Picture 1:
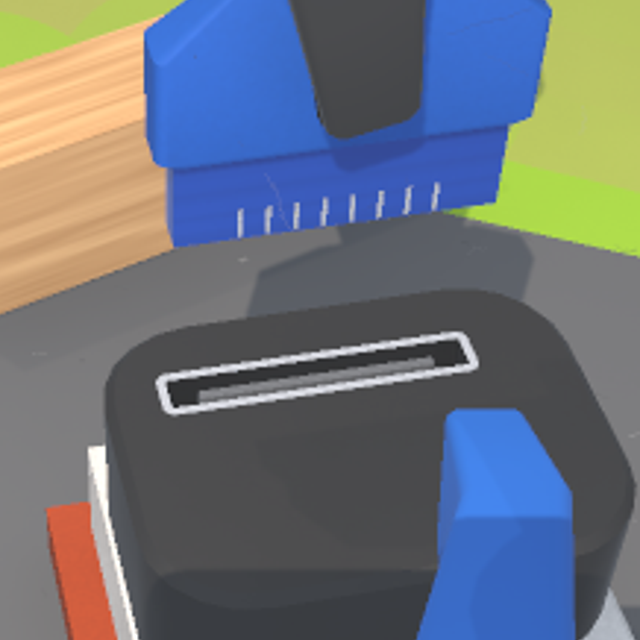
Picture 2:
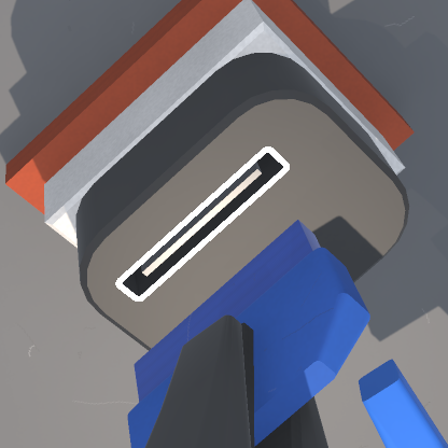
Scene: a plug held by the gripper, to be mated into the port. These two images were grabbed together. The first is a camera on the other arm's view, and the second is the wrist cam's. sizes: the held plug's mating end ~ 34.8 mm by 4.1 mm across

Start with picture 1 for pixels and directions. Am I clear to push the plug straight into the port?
Yes. It's lined up and straight, so push it straight in.
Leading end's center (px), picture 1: (331, 214)
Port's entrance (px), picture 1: (317, 372)
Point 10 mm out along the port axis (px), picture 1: (323, 308)
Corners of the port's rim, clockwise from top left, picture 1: (164, 381), (458, 338), (470, 364), (172, 408)
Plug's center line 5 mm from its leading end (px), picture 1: (334, 176)
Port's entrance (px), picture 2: (202, 225)
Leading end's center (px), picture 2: (223, 299)
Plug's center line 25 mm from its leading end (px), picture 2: (253, 403)
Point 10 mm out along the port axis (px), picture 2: (210, 255)
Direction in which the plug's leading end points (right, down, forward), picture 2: [-0.21, -0.41, 0.89]
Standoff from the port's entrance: 23 mm
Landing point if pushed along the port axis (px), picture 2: (201, 225)
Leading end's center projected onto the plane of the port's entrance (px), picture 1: (317, 371)
